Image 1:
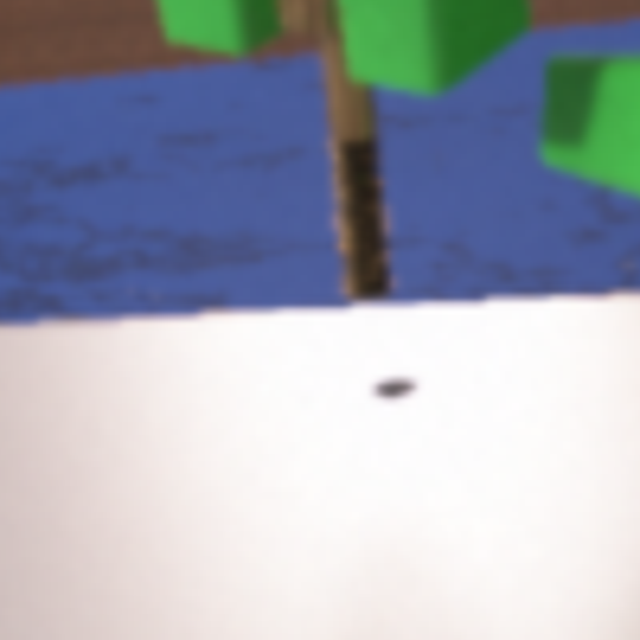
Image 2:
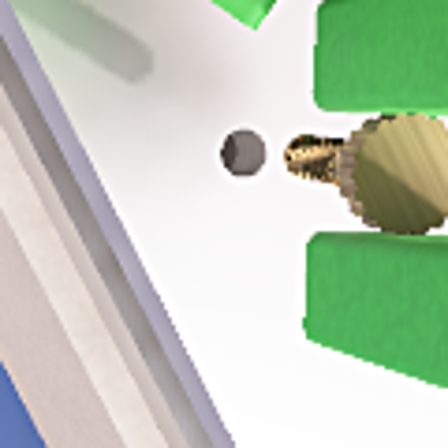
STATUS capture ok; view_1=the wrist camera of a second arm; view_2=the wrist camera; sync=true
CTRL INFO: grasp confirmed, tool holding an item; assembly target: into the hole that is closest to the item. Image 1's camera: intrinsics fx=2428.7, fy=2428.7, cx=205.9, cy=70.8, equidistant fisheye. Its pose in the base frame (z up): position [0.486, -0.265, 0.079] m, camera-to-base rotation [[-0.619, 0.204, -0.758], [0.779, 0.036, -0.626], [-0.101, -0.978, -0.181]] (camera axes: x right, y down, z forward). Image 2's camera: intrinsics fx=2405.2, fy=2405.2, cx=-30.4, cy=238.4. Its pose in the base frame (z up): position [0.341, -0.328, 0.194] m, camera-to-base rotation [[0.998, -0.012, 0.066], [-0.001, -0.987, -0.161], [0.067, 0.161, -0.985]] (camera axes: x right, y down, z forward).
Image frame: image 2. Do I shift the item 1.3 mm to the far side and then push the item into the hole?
No. That move goes the wrong way. Tilt the item's back end 2 degrees toward the top of the picture and 5 degrees to the far side, pivoting on its leading end. Shift the item 1.3 mm to the near side. Then push it straight in.
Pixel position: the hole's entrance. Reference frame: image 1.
(394, 388)
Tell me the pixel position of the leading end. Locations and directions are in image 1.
(368, 293)
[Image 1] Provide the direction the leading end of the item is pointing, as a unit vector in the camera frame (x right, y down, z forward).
[0.11, 0.95, 0.30]
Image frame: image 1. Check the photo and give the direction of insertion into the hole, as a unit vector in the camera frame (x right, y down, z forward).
[0.14, 0.91, 0.39]
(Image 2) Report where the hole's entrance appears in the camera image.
(243, 153)
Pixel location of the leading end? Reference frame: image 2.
(304, 156)
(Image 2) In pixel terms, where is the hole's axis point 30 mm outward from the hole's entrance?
(440, 164)
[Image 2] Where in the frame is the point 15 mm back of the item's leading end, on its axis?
(381, 169)
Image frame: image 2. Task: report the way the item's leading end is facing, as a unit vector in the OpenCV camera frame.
[-0.17, -0.09, 0.98]
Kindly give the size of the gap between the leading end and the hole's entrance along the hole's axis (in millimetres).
7.4 mm
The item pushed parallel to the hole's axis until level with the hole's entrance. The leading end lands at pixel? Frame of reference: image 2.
(262, 153)
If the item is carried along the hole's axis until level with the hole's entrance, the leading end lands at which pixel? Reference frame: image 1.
(381, 398)
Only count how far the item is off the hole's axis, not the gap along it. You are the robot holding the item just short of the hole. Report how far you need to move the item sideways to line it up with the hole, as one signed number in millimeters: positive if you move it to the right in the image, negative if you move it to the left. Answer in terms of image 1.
+0.8 mm
